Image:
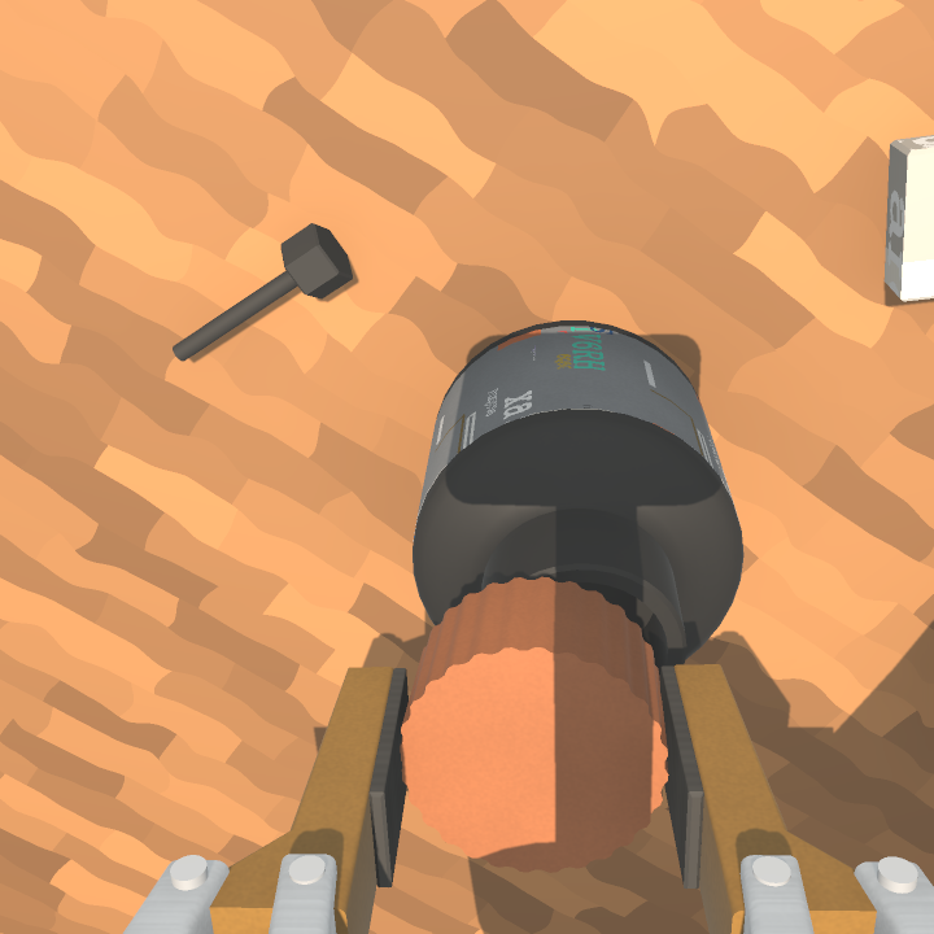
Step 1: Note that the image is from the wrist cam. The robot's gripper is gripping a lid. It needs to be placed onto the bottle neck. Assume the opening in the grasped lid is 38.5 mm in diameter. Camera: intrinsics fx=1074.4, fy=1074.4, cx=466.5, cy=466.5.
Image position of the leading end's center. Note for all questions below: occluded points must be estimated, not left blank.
(537, 684)
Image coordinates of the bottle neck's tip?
(581, 653)
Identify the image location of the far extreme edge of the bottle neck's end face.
(582, 730)
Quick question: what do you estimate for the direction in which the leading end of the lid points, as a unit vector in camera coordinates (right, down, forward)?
[0.11, -0.36, 0.93]
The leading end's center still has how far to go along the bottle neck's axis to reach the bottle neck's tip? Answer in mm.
7 mm
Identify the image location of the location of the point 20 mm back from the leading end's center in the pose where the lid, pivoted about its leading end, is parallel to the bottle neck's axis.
(538, 764)
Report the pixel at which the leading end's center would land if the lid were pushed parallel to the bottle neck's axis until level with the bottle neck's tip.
(537, 661)
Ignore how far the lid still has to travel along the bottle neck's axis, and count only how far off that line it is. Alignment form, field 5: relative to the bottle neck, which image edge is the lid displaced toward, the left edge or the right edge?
Left edge
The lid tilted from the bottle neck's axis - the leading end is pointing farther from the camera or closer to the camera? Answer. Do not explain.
Farther
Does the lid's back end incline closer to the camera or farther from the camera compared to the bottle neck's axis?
Closer
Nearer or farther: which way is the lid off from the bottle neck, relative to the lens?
Farther
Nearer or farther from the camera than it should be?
farther
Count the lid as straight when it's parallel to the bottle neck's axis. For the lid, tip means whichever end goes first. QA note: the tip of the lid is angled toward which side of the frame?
Right
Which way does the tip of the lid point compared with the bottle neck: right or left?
Right
